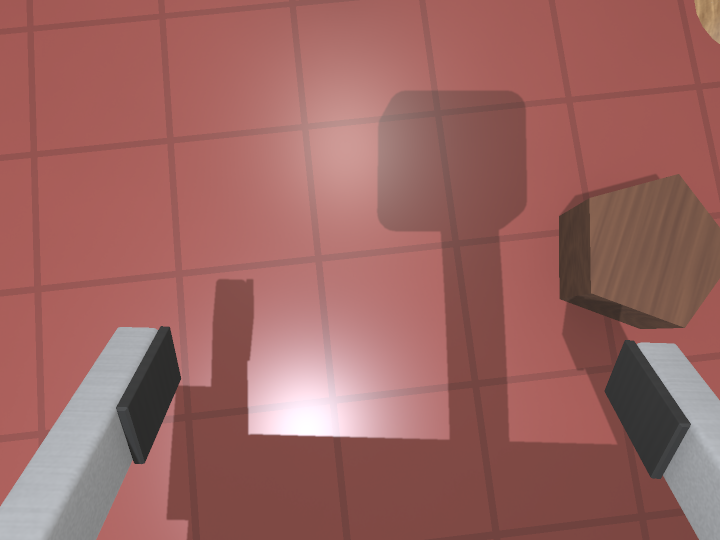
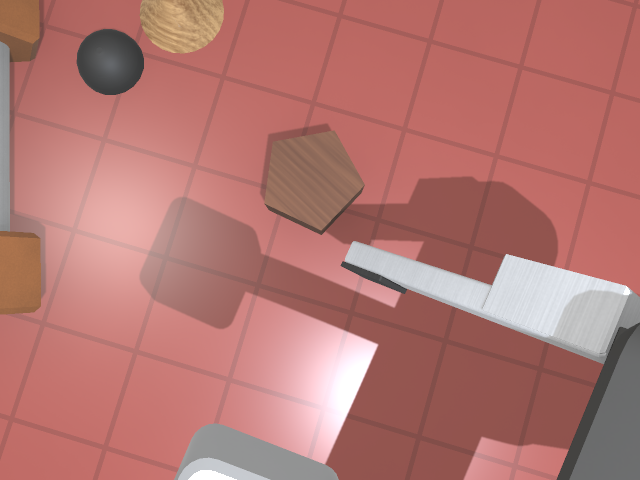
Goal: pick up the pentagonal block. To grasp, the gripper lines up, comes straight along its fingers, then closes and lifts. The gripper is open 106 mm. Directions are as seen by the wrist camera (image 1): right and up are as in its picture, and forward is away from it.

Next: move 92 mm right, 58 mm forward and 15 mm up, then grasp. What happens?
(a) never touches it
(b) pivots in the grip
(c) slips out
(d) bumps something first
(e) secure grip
e

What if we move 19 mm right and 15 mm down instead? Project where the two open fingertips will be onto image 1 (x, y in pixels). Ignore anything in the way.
[257, 413] and [692, 425]

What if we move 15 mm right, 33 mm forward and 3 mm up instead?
[264, 325] and [608, 335]

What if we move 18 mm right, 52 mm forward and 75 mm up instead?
[284, 111] and [590, 121]

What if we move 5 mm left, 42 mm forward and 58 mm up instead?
[206, 152] and [532, 163]
